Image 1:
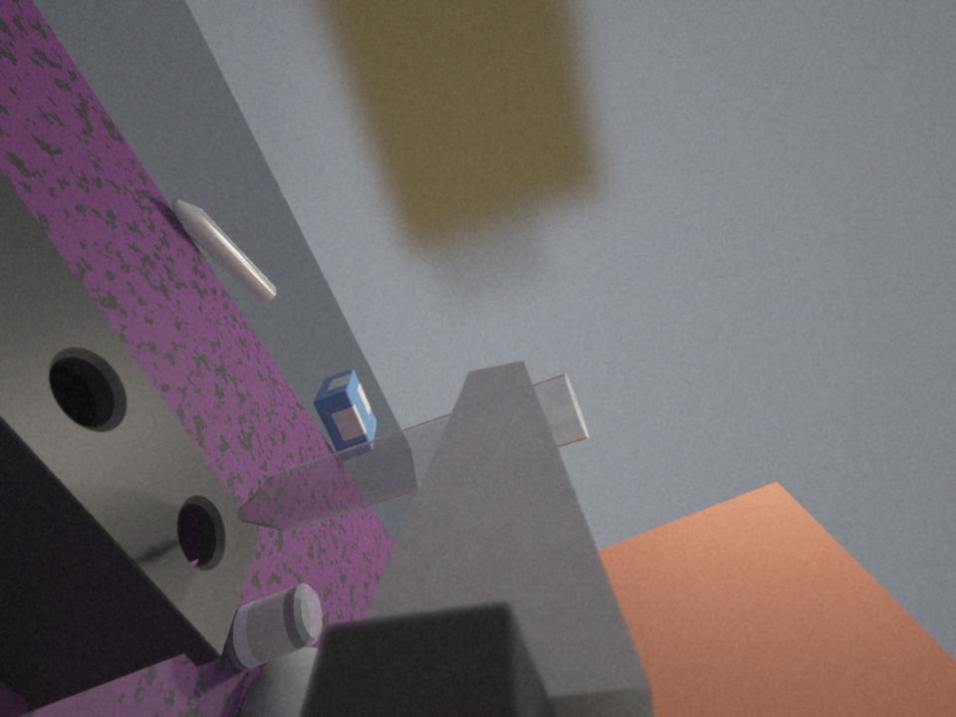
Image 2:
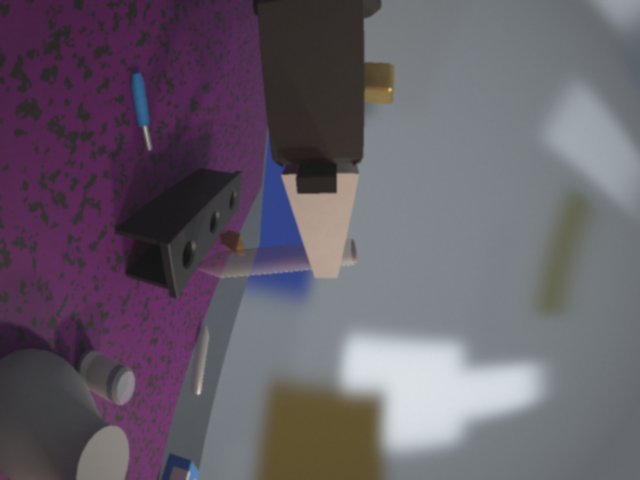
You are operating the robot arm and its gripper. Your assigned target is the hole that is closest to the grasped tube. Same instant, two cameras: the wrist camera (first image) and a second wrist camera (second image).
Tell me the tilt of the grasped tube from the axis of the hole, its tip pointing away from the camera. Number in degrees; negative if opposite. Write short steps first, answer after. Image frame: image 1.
If it were straight, the grasped tube would be seen about 62° from end-on
It's seen about 46° from end-on
Its back end leans 62 - 46 = 16° towards the camera, so its tip points away from the camera
Final answer: 16
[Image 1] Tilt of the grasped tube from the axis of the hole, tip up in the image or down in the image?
Up
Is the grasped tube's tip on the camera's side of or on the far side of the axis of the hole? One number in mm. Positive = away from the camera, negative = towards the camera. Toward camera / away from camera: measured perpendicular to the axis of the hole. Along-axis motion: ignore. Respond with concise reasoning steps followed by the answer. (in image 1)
Image 1: tip at [243, 514], hole at [203, 531]
Image 2: tip at [198, 266], hole at [189, 254]
Let g be the gap along the axis, d the offset away from image 1's camera, and s the offset downward in image 1
s ≈ -0.7 mm
In image 1 it looks 9.6 mm out along the axis: 0.85 g + 0.52 d = 9.6
In image 2 it looks 6.0 mm across the axis (down is positive): 1.0 d + 0.08 s = 6.0
Solving: g = 7.6 mm, d = 6.1 mm
Final answer: 6.1
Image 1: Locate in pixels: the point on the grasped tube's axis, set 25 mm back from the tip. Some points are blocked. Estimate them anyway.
[320, 489]
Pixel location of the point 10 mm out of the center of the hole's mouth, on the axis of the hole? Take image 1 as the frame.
[241, 518]
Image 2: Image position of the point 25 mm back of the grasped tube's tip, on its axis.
[237, 263]
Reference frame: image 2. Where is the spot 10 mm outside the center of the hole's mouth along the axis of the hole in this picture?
[203, 257]
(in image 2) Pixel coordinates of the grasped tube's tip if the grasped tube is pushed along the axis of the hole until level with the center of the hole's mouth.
[187, 263]
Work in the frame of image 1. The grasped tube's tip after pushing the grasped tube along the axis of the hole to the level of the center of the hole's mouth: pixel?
[216, 524]
